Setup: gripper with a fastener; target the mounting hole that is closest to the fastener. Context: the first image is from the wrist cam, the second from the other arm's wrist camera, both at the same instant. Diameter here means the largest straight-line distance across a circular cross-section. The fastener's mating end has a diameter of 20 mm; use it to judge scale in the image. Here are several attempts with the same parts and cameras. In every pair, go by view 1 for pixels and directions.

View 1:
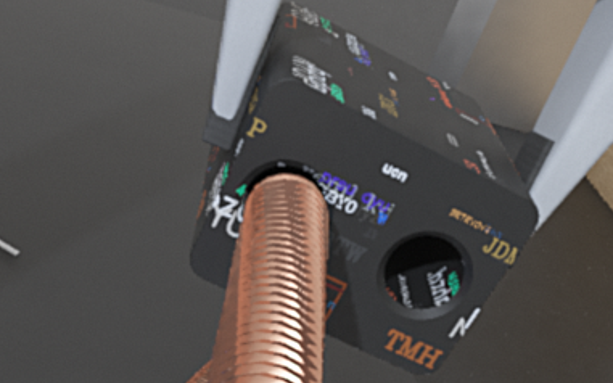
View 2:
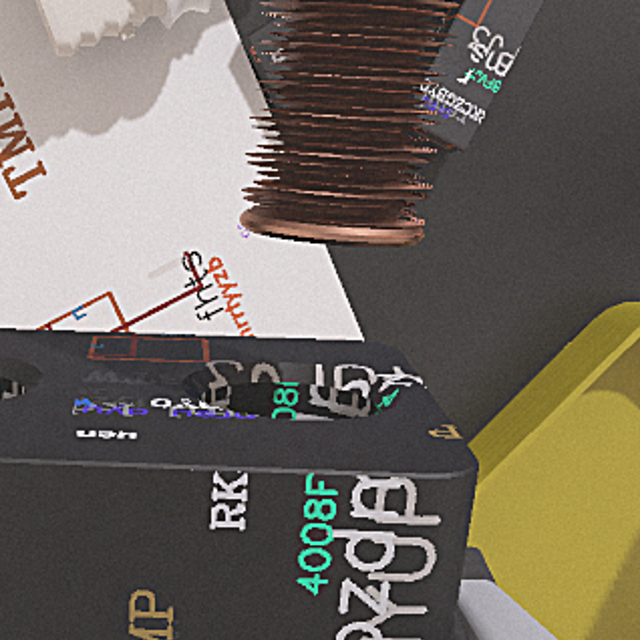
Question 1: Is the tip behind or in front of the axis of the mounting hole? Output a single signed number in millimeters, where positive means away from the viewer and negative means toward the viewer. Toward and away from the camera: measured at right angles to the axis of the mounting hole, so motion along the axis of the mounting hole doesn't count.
-6

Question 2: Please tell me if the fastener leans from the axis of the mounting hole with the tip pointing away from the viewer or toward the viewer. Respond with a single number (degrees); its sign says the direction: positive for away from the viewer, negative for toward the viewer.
0

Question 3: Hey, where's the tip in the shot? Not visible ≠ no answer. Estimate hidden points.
(286, 213)

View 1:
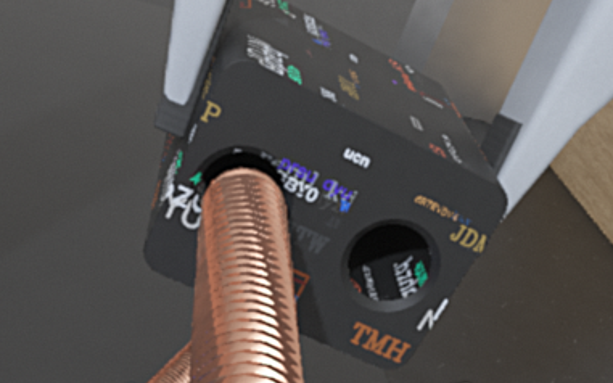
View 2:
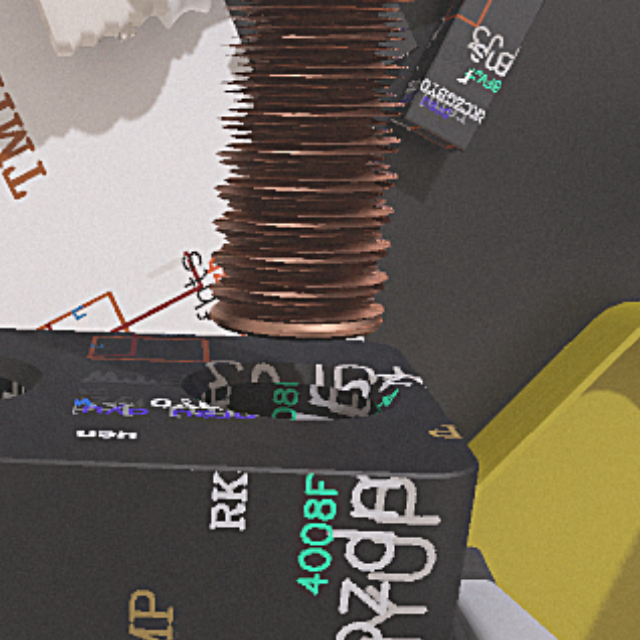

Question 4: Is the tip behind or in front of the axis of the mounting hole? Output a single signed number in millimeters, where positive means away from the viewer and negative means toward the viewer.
0

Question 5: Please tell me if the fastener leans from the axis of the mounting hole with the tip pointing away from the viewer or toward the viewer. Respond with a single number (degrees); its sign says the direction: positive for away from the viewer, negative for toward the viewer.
-1

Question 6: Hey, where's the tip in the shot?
(243, 208)

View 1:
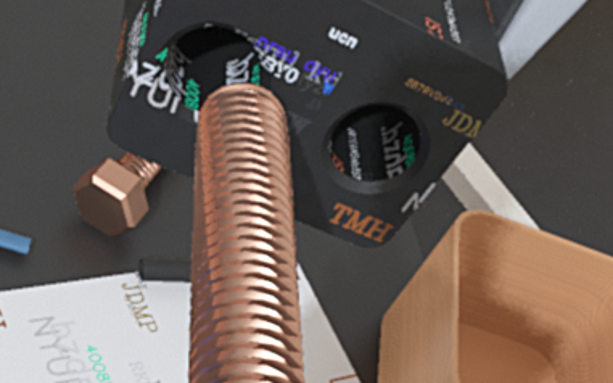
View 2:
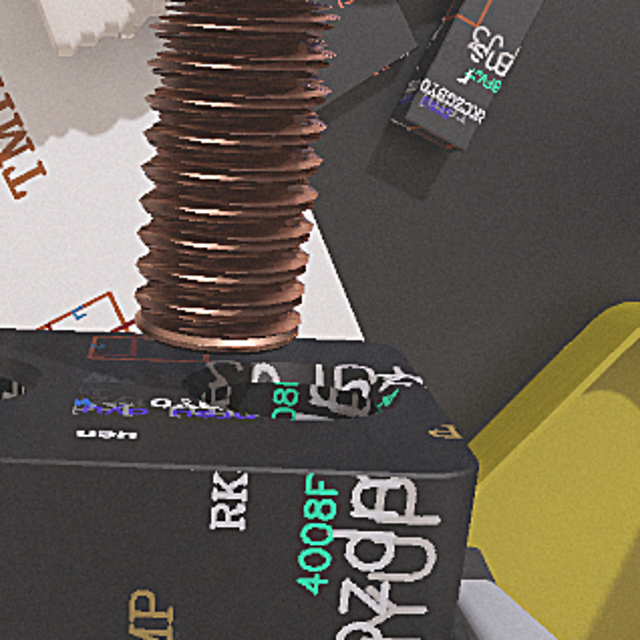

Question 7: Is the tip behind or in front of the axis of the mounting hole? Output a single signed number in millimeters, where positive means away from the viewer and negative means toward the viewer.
7

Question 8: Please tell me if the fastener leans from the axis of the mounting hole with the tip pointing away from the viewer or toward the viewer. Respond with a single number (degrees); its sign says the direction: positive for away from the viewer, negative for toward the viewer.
5

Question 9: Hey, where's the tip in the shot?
(242, 122)
